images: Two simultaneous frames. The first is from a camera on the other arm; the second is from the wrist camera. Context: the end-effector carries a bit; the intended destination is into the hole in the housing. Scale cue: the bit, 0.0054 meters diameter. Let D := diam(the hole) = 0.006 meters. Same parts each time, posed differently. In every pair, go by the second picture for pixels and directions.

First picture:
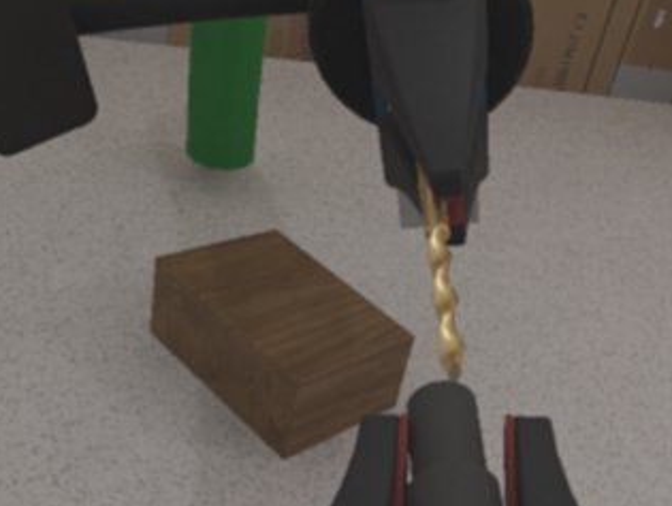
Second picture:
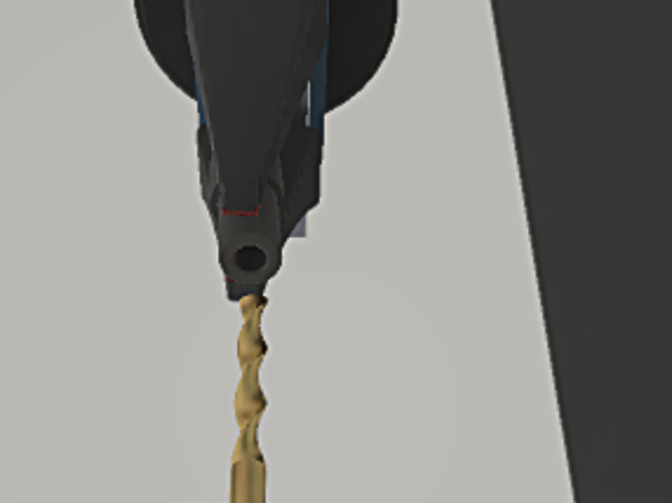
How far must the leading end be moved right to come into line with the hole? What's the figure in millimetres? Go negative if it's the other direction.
-0.3
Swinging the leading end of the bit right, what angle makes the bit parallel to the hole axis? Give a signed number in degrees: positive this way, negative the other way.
-3
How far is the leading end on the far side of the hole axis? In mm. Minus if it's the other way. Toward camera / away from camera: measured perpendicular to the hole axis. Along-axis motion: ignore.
+3.0
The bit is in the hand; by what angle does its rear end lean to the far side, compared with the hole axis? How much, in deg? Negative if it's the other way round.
0
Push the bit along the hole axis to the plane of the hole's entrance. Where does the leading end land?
[252, 273]

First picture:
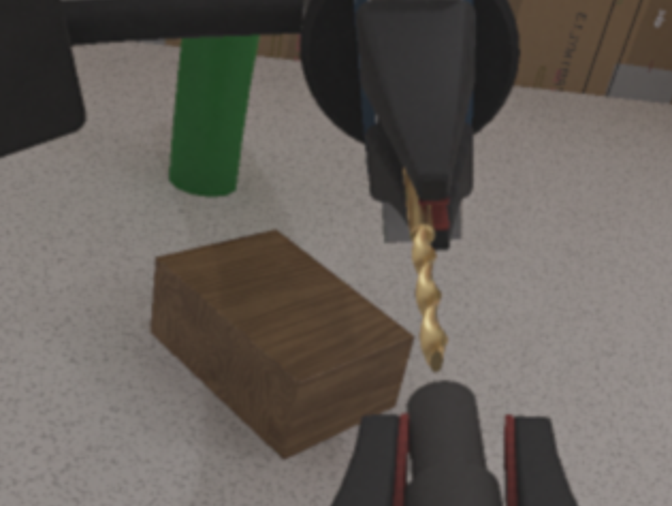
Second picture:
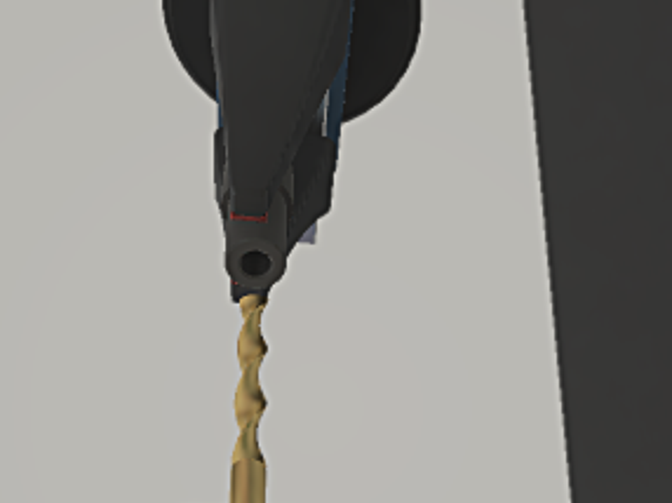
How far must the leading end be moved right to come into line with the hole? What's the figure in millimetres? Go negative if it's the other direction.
0.0
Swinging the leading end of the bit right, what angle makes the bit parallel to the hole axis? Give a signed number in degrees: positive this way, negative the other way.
0
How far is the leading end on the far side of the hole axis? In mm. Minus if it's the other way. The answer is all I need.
0.0
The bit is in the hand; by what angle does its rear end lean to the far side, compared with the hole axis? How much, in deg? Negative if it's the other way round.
0
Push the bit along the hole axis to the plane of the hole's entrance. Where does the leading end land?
[255, 265]

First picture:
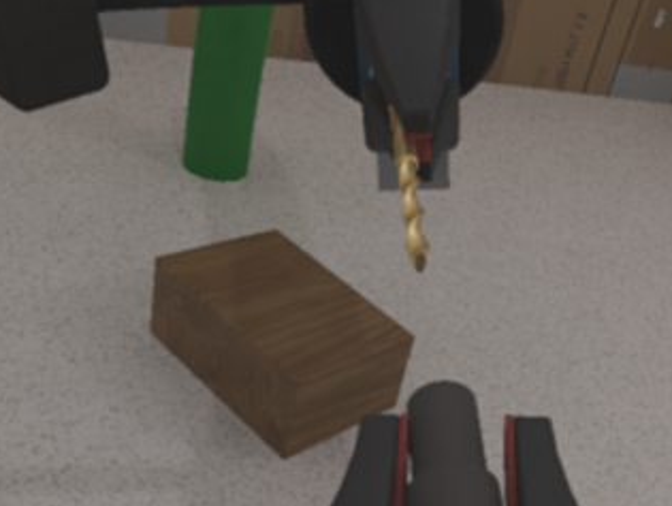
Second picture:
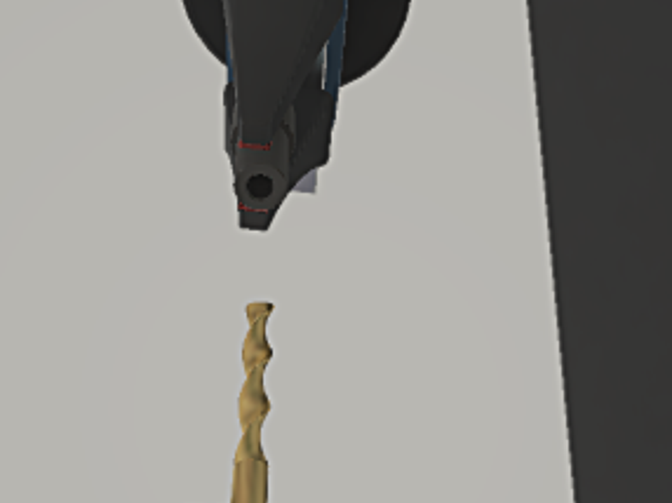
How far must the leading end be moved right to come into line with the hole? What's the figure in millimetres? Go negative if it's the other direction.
-1.0
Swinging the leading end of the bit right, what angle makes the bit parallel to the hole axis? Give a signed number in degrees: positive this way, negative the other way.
-1
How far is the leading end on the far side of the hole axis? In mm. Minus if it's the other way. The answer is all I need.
-0.9
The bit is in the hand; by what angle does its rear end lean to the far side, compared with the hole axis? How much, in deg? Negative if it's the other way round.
-1
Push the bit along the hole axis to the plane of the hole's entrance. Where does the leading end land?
[265, 184]

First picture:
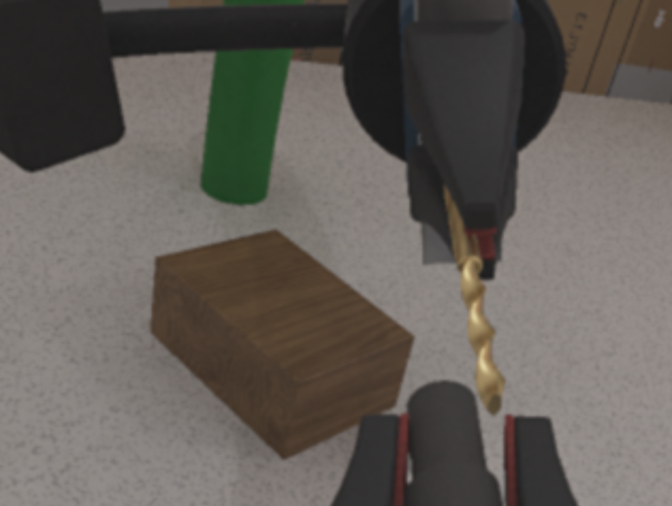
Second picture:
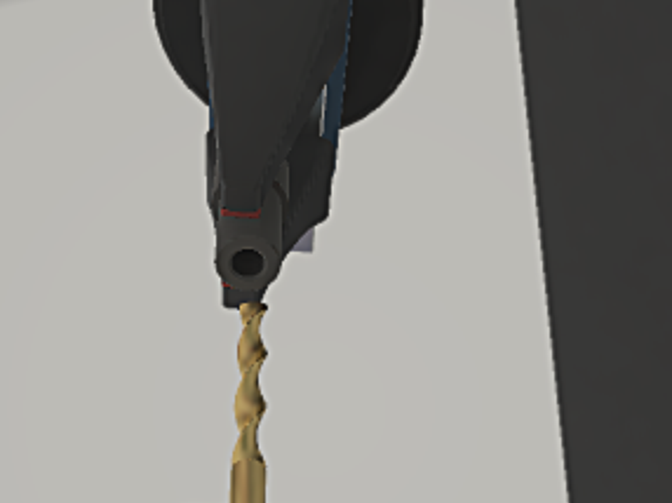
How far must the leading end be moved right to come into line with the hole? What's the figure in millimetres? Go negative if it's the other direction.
-1.4
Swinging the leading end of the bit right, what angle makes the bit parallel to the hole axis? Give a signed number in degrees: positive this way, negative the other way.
0
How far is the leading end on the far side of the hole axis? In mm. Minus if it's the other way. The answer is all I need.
+9.2
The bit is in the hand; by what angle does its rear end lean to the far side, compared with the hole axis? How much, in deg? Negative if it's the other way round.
0
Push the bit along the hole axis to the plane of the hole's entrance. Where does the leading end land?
[254, 306]
